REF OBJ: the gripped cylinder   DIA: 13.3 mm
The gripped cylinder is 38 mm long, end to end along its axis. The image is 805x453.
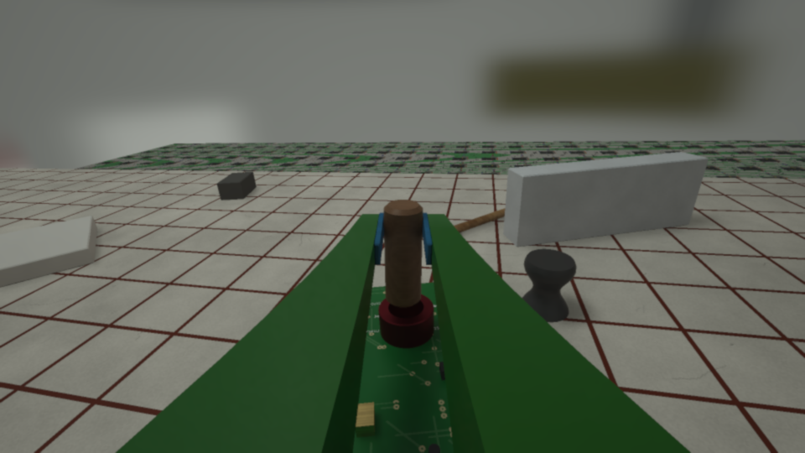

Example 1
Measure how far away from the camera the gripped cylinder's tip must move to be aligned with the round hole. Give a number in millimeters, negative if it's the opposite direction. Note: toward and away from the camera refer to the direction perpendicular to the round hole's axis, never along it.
0.0
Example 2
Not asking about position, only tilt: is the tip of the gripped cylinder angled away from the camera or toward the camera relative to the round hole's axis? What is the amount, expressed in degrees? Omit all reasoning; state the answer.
Toward, 1 degree
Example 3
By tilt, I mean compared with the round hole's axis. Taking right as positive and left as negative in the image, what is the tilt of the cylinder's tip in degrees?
-3°
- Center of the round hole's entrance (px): x=406, y=306
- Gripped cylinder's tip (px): x=403, y=299
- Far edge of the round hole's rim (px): x=405, y=296
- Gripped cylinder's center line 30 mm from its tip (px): x=403, y=225
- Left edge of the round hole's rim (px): x=388, y=307
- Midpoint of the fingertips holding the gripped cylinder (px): x=403, y=221
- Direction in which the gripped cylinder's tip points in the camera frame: [0.00, 0.92, 0.38]
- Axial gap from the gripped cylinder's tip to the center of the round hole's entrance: 3.5 mm
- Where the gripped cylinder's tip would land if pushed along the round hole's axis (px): x=403, y=306
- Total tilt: 3 degrees
